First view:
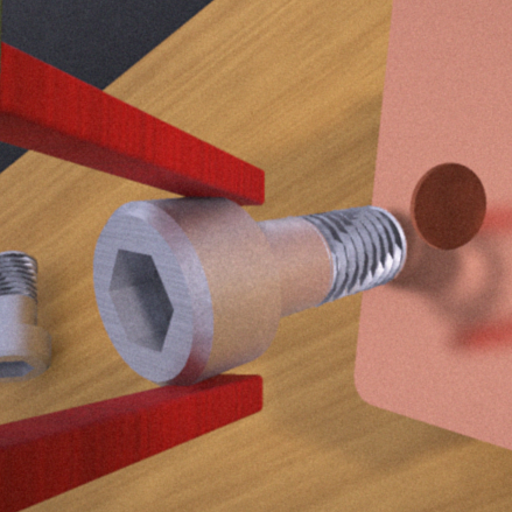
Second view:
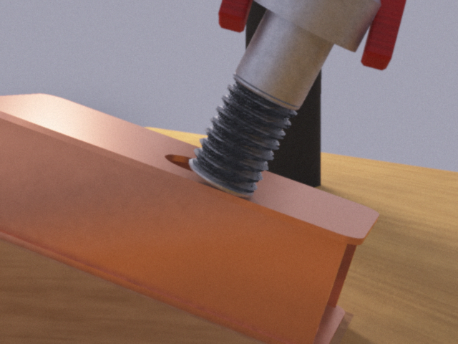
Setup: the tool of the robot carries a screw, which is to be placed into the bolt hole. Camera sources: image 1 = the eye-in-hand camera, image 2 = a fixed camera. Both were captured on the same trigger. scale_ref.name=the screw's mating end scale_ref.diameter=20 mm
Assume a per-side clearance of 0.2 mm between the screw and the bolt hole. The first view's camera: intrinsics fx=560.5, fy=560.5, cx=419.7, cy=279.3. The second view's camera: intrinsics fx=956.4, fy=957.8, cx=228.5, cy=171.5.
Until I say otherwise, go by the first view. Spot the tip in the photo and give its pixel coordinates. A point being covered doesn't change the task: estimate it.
(376, 245)
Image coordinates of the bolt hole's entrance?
(446, 206)
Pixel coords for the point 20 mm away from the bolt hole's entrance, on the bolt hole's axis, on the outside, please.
(398, 197)
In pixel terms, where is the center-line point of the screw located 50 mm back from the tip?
(203, 285)
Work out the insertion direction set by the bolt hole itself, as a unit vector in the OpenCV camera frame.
[0.52, -0.02, 0.85]
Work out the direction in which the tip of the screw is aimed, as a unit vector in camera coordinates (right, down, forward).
[0.54, -0.19, 0.82]
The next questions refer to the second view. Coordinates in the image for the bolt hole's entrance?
(198, 166)
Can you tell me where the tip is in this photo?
(220, 180)
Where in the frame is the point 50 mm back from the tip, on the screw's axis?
(308, 10)
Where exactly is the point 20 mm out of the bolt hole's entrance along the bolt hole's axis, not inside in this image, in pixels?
(219, 99)
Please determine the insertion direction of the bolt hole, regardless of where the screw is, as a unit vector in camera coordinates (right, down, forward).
[-0.30, 0.94, 0.18]
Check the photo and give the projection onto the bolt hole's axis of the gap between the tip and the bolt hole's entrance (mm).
1.8 mm
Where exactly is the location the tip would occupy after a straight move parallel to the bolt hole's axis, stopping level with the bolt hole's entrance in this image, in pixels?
(218, 186)
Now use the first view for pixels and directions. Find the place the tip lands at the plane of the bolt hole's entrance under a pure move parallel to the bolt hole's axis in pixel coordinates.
(380, 245)
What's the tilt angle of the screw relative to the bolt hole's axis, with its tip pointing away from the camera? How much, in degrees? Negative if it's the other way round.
-0.5
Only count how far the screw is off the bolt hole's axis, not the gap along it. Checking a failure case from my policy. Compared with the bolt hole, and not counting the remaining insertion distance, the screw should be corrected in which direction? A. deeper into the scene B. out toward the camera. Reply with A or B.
B
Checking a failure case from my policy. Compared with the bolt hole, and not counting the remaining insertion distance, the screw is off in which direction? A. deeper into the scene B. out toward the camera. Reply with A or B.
A
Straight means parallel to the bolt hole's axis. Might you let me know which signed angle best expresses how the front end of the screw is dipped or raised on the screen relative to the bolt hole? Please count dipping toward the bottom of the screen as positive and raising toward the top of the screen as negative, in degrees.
-10.3°
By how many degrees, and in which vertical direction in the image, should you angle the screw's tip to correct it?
10.3° down
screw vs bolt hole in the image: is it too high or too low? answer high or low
low
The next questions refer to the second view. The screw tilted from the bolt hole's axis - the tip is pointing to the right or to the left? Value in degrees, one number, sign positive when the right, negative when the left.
-9.9
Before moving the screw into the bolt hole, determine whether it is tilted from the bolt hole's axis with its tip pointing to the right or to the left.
Left
